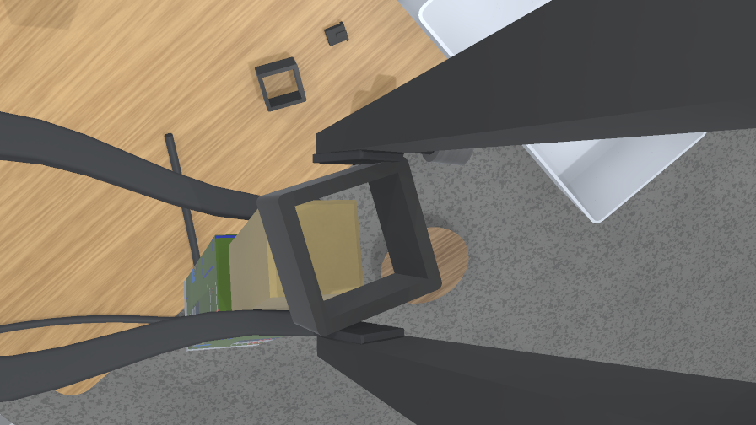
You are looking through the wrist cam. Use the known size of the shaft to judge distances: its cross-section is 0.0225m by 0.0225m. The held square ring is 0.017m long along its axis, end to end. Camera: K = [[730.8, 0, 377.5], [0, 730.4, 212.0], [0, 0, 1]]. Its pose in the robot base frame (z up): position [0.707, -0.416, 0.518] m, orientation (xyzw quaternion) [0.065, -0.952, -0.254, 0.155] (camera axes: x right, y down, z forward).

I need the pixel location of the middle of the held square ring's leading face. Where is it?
(335, 241)

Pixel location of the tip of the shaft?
(316, 245)

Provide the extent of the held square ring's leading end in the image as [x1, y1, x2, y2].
[254, 160, 408, 326]

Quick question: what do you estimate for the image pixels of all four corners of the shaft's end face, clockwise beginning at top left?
(271, 204), (353, 204), (360, 286), (276, 290)

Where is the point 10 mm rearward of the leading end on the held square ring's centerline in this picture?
(351, 242)

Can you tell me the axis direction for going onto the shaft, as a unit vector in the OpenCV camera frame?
[-0.33, 0.22, 0.92]

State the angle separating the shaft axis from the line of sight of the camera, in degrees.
18

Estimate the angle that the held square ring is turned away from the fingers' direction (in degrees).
19

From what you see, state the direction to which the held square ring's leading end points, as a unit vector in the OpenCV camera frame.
[-0.41, 0.00, 0.91]

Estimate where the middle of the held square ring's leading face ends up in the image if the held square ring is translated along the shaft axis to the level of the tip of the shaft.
(329, 245)

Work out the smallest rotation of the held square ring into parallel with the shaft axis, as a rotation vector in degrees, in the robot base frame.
[12, 4, 4]

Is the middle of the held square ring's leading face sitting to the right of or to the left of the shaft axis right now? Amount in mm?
3.1 mm right

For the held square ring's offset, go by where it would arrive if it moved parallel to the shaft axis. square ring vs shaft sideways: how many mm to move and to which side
3.1 mm, left

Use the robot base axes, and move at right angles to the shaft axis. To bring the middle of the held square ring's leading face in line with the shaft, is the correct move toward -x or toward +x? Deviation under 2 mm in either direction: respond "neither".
+x

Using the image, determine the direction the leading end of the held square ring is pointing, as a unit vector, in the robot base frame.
[0.09, 0.51, -0.86]

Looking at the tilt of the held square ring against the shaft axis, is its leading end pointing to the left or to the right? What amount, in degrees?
6° left

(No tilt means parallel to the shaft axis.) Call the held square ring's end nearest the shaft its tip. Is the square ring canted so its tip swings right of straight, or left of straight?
Left

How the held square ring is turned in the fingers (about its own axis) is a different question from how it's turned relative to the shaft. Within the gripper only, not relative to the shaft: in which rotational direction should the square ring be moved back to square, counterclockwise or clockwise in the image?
Clockwise

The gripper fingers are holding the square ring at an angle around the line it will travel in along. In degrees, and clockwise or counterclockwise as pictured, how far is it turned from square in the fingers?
17 degrees, counterclockwise

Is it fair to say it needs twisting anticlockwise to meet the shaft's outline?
No

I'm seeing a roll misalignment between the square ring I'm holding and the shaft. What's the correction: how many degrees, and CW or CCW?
17° CW

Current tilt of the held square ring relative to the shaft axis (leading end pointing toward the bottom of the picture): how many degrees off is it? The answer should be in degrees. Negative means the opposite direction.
-12

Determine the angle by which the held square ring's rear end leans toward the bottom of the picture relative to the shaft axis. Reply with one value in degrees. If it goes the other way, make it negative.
12
